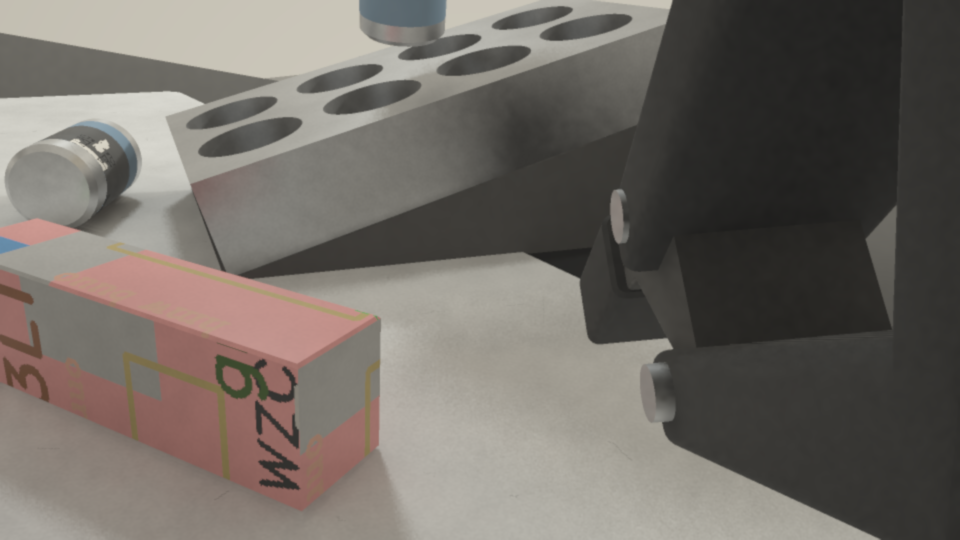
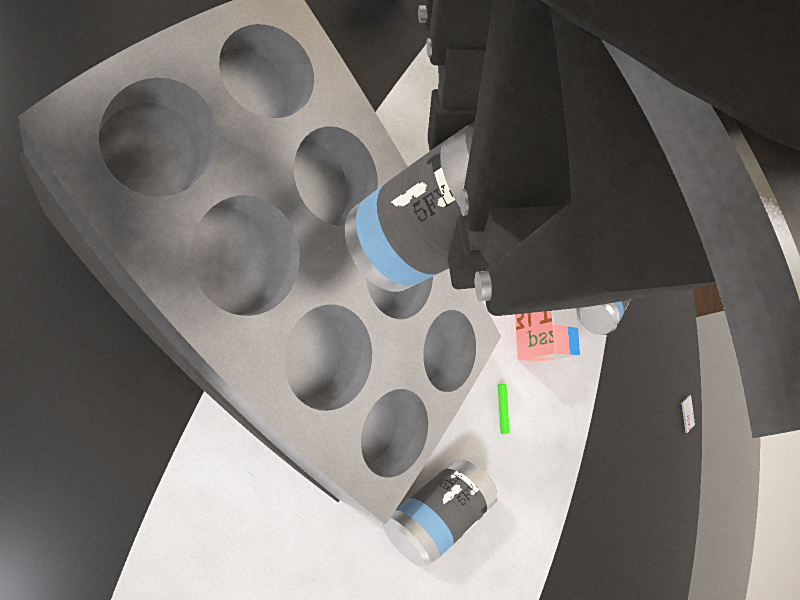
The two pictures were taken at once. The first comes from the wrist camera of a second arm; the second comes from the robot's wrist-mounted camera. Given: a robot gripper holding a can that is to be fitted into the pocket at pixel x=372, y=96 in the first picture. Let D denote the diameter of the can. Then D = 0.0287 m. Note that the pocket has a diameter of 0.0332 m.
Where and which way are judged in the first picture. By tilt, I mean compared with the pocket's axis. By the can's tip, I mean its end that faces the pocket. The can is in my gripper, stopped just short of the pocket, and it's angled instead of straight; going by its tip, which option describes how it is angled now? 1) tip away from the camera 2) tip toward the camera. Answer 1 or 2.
1
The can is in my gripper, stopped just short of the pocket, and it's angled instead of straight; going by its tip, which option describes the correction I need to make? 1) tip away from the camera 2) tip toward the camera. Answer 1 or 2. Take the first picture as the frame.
2
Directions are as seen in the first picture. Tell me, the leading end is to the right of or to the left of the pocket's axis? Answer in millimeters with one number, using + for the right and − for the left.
15
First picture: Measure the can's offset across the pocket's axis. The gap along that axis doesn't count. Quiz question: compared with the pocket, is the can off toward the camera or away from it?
Away from it
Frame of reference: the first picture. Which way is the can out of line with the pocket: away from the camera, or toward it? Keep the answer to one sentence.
It is out of line away from the camera.
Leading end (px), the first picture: (402, 33)
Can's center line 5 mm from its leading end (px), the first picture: (402, 19)
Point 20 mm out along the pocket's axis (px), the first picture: (354, 35)
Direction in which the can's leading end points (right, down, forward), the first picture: [-0.09, 0.81, 0.58]
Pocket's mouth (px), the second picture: (401, 272)
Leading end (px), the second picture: (379, 248)
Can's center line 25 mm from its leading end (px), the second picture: (442, 210)
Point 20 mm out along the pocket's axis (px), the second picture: (444, 269)
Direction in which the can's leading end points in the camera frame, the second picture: [-0.68, 0.32, 0.66]
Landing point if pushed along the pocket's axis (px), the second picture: (351, 252)
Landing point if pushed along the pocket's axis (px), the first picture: (412, 73)
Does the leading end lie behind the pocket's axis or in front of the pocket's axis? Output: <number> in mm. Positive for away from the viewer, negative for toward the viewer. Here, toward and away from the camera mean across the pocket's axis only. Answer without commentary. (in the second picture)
-21
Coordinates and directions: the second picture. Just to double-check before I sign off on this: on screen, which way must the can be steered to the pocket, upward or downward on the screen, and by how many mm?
Downward, 8 mm
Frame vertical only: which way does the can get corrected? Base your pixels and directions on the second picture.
Toward the bottom
